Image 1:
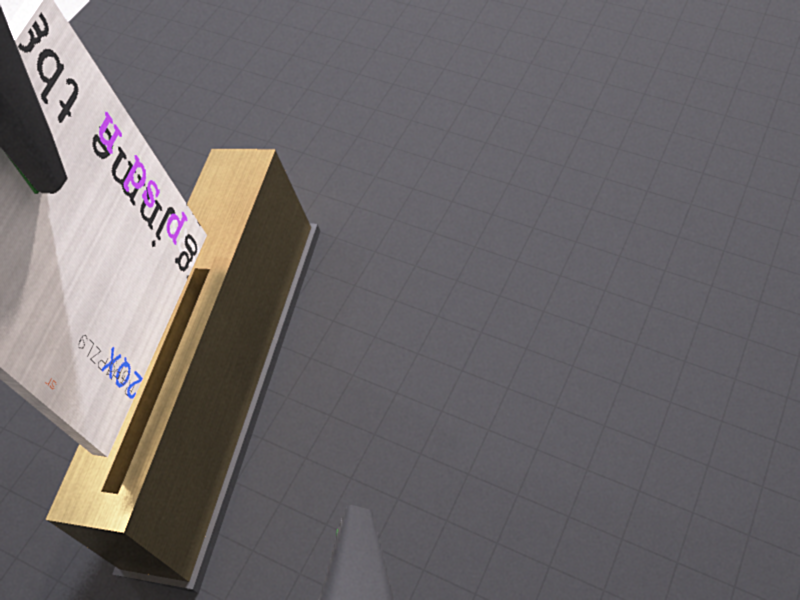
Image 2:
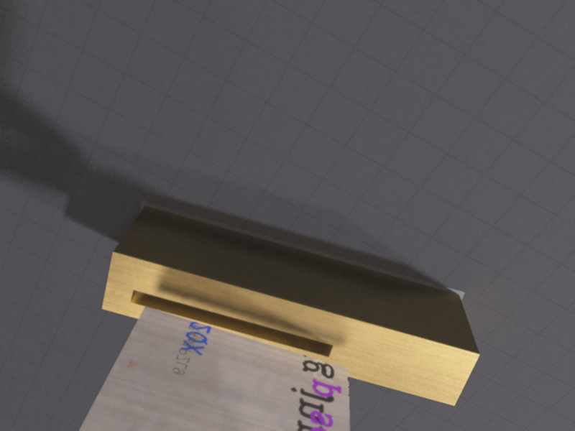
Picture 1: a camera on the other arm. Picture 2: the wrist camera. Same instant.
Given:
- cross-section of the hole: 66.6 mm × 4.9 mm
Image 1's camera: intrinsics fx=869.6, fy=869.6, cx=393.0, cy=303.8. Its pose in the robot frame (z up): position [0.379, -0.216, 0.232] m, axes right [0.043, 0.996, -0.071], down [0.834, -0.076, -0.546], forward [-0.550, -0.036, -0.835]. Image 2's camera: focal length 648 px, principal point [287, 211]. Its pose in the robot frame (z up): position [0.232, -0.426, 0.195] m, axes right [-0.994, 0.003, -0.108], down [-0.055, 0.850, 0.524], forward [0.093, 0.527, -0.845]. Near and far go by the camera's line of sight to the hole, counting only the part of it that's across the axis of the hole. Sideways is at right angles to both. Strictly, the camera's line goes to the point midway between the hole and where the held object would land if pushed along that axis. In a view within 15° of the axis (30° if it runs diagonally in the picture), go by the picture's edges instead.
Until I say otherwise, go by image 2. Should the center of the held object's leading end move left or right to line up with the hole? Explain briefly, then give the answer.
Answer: Leading end at [245, 342], hole at [232, 323]
Gap along the axis ≈ 7.9 mm
Pushed straight in, it lands at [248, 328]
Its miss has a component of 17.4 px right
Scale that way ≈ 3.11 px/mm
Offset = 17.4 / 3.11 = 5.6 mm
Final answer: left

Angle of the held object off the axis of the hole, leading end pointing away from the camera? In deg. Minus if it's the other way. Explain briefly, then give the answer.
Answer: If it were straight, the held object would be seen about 35° from end-on
It's seen about 35° from end-on
Its tail end leans 35 - 35 = 0°
Final answer: 0

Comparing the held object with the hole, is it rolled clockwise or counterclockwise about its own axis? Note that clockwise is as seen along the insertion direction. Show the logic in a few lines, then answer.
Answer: Across its leading end, its midline runs from [143, 311] to [346, 373]
Matched to the hole, that would run from [143, 314] to [347, 371]
So it's rolled about 2° clockwise
Final answer: clockwise

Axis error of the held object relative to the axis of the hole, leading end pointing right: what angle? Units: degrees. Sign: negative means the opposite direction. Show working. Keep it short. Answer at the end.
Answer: Leading end at [245, 342]
30 mm back along its center line: [231, 406]
If it were straight, that would be at [231, 407]
The difference has a component of 0.9 px left
At about 3.72 px/mm, that's 0.9 / 3.72 = 0.2 mm
Its tail end leans asin(0.2 / 30) = 0° that way
Final answer: 0
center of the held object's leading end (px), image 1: [154, 337]
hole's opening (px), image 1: [159, 372]
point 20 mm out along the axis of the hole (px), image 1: [123, 330]
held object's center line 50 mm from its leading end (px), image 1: [45, 211]
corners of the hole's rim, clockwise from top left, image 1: [194, 268], [210, 268], [118, 494], [100, 491]
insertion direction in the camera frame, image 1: [0.22, 0.56, 0.80]
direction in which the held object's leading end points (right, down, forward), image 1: [0.23, 0.56, 0.80]
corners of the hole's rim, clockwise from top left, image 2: [133, 289], [333, 345], [328, 357], [130, 302]
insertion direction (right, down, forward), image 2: [0.07, -0.39, 0.92]
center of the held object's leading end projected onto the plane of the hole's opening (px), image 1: [167, 353]

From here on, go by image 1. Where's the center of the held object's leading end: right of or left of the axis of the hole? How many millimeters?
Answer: right, 4.5 mm

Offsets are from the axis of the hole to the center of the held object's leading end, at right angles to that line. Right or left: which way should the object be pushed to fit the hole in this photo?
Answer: It should be pushed to the left.
